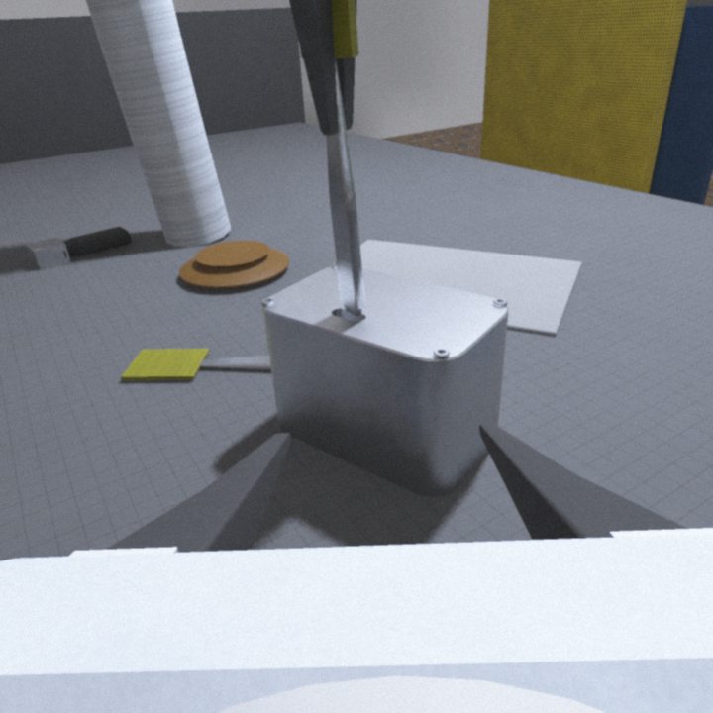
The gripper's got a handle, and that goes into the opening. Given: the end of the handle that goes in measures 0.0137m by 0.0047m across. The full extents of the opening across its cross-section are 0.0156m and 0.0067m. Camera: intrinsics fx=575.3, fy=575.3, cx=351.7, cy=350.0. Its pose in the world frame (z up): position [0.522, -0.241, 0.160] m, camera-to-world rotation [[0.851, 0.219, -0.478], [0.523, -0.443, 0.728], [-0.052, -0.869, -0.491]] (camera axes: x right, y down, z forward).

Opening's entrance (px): (348, 314)
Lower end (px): (353, 312)
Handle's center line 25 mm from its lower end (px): (347, 251)
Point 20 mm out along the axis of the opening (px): (345, 266)
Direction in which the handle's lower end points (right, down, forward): [0.09, 0.87, 0.49]
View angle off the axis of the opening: 64°
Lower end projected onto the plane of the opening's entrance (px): (353, 313)
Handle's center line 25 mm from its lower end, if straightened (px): (350, 251)
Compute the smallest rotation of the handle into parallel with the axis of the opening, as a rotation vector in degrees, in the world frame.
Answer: [-1, 2, 0]
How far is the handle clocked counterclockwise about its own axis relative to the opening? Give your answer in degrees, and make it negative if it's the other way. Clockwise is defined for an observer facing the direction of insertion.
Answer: -18
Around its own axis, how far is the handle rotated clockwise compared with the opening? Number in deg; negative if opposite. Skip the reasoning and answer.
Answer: 18
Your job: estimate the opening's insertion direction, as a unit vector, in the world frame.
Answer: [0.00, 0.00, -1.00]
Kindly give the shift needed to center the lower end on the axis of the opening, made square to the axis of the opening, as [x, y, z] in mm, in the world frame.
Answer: [-1.5, -1.7, 0.0]
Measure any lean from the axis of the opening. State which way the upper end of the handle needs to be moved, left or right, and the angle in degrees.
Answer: Right, 2 degrees
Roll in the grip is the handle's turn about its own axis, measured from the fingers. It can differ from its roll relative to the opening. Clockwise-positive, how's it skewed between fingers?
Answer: +23°
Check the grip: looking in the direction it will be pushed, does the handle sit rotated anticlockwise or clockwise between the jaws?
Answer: It sits rotated clockwise between the jaws.
